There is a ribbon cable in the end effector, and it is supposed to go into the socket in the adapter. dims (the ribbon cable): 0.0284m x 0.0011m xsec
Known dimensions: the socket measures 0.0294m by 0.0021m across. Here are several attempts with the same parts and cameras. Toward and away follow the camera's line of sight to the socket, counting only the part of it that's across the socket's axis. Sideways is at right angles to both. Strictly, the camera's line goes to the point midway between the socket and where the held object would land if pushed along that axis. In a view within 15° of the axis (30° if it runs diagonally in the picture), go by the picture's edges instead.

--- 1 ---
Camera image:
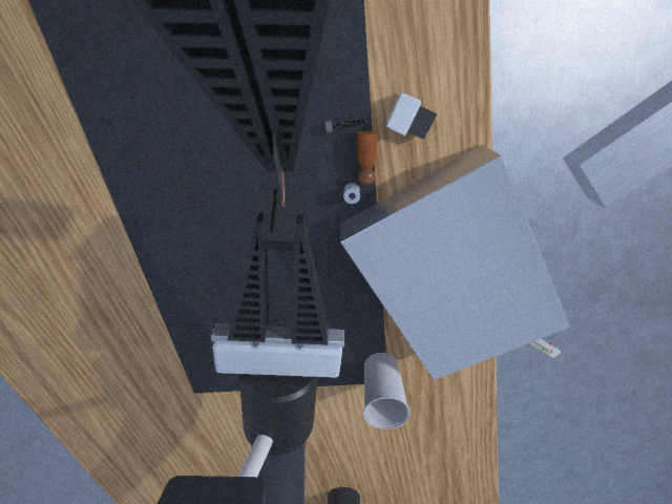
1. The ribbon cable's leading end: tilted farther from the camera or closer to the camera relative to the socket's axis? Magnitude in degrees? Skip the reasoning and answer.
Farther, 10°
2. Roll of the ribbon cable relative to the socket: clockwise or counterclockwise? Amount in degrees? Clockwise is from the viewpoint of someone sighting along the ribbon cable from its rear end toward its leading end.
Counterclockwise, 6°
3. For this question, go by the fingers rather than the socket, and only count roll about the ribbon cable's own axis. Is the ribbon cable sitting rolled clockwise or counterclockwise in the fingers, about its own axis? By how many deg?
Counterclockwise, 5°
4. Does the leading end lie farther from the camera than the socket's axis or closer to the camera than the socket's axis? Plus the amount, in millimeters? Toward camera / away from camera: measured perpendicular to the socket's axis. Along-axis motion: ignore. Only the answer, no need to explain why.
Farther, 1 mm
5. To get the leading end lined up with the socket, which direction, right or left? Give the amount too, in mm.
Left, 8 mm
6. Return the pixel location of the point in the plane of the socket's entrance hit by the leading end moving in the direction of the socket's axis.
[285, 207]
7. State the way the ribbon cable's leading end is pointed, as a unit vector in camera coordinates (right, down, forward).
[-0.08, 0.19, 0.98]

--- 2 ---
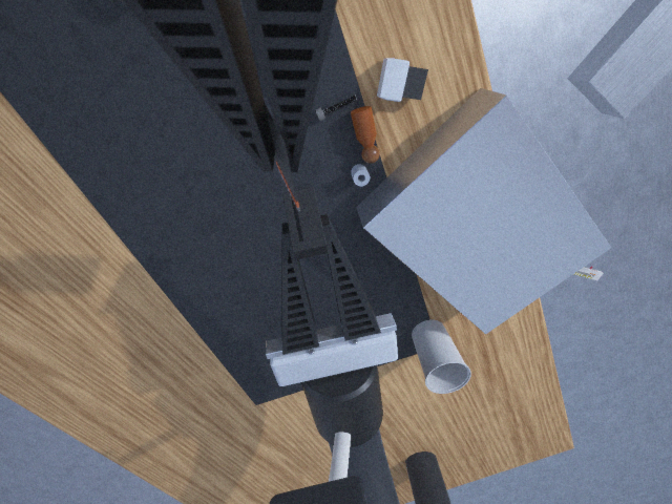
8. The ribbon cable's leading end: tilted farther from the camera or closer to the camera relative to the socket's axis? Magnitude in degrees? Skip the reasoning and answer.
Closer, 3°
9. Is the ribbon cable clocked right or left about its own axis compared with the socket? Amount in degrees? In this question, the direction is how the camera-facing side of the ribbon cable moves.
Right, 13°
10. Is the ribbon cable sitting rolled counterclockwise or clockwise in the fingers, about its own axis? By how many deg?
Counterclockwise, 27°
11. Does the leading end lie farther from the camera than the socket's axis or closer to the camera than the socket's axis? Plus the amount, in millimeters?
Farther, 7 mm
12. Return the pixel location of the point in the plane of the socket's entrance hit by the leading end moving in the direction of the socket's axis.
[294, 207]
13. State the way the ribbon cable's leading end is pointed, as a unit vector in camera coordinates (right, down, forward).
[0.01, 0.36, 0.93]

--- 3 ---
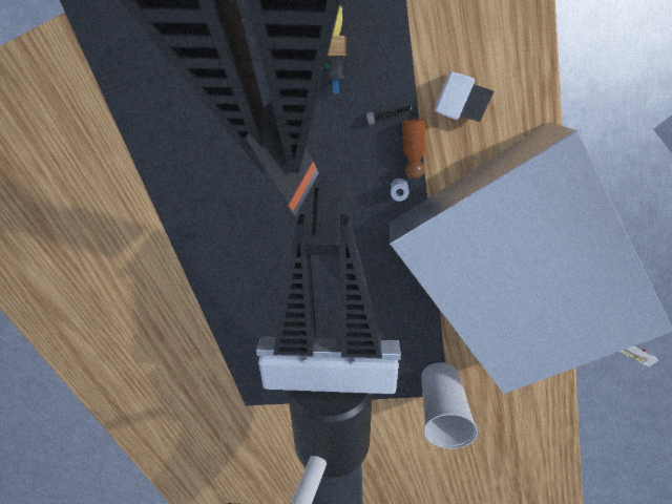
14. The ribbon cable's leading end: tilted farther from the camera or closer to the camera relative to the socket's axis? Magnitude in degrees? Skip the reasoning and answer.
Closer, 7°
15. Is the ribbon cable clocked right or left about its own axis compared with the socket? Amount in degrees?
Left, 22°
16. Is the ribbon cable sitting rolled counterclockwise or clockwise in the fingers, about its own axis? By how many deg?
Clockwise, 23°
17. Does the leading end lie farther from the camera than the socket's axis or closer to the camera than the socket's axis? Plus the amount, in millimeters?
Farther, 6 mm
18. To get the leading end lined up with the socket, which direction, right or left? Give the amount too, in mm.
Right, 2 mm
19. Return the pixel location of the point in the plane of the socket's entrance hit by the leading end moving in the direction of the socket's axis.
[308, 202]
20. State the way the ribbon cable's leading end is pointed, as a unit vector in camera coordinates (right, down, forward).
[0.24, 0.44, 0.87]

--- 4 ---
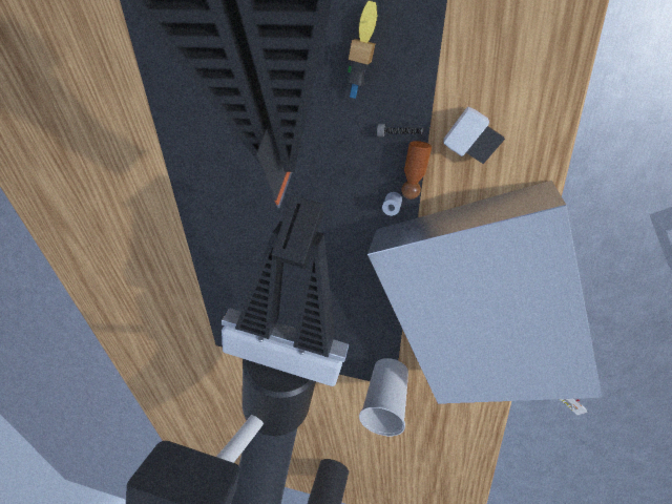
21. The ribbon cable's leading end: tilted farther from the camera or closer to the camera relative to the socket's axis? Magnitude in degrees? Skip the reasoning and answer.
Farther, 1°
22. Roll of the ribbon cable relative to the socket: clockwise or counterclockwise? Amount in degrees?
0°
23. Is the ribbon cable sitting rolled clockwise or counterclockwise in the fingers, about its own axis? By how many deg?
Clockwise, 15°
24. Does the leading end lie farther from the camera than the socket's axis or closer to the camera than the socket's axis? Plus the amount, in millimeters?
Farther, 15 mm
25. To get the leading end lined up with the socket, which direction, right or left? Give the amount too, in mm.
Left, 6 mm
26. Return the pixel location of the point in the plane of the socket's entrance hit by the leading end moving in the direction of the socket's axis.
[291, 199]
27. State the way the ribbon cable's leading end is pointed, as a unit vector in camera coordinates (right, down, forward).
[-0.01, 0.23, 0.97]

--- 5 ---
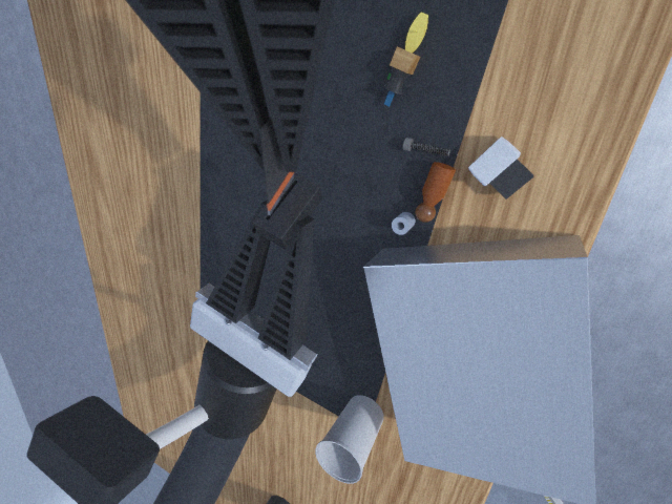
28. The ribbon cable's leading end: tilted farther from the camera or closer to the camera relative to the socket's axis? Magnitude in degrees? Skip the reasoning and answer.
Closer, 6°
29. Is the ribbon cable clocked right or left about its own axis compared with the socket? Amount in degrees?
Right, 9°
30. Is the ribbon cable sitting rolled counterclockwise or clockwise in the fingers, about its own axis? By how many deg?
Clockwise, 20°
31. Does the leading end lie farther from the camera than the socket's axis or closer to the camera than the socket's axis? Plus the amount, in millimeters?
Closer, 4 mm
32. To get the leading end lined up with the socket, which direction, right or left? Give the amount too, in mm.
0 mm
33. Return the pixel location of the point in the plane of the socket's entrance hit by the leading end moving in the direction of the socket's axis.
[284, 204]
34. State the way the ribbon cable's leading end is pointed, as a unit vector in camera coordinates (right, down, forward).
[-0.11, 0.48, 0.87]

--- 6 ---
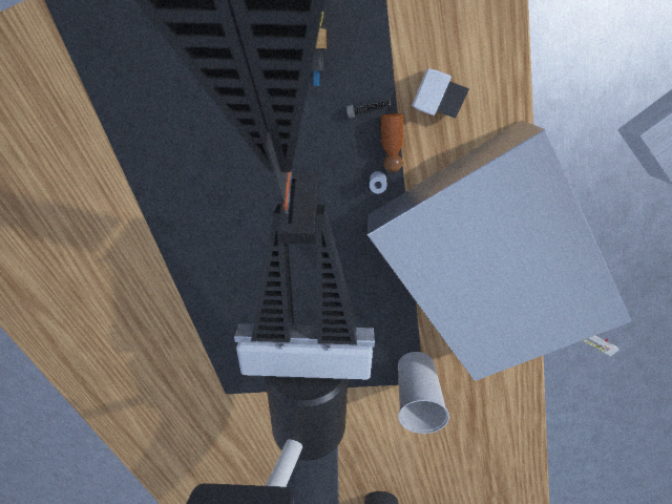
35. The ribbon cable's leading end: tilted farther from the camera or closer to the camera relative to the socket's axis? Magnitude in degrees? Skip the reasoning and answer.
0°
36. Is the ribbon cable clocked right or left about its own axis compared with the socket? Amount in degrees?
0°
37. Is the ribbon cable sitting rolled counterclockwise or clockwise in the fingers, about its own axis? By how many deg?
0°
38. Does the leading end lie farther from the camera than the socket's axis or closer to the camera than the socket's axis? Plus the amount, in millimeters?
0 mm
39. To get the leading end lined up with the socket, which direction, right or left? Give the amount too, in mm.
0 mm
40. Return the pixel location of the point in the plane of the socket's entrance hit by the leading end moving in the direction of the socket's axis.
[291, 200]
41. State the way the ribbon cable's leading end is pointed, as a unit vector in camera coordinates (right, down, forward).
[0.01, 0.36, 0.93]
